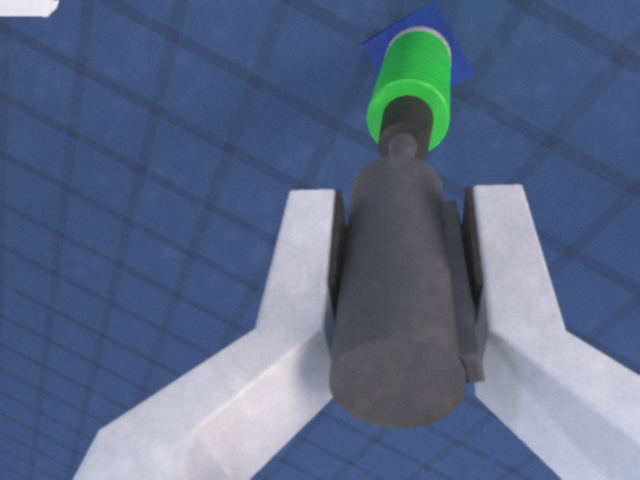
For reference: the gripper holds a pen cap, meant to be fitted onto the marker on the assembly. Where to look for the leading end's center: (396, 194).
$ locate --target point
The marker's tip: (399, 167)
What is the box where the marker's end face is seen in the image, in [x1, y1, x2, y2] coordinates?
[390, 159, 408, 175]
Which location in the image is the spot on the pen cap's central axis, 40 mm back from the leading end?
(396, 345)
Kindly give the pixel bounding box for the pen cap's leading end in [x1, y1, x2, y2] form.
[351, 154, 442, 231]
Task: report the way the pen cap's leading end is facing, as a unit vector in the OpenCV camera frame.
[0.10, -0.60, 0.80]
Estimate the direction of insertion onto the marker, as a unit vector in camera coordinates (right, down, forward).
[0.18, -0.55, 0.81]
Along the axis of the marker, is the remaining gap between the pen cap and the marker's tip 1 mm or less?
No
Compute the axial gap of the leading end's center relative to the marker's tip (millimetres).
11.6 mm
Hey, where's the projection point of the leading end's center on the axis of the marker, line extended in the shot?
(395, 193)
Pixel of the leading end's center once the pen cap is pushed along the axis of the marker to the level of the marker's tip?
(401, 167)
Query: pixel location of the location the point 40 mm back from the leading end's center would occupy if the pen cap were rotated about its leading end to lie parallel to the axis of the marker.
(373, 334)
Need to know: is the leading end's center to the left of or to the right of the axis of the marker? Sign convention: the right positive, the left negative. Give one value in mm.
0.4
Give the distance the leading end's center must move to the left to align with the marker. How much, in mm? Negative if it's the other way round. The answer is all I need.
0.4
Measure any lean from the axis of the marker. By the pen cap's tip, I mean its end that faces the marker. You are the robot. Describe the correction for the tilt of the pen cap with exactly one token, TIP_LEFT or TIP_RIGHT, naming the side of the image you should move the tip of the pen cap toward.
TIP_RIGHT
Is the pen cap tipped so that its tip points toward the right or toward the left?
Its tip points toward the left.
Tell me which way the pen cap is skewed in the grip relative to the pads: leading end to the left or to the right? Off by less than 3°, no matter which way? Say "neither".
neither
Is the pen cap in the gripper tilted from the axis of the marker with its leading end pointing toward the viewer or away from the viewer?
Toward
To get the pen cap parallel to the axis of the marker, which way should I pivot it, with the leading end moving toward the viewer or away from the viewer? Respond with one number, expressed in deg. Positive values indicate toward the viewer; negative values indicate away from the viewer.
-2
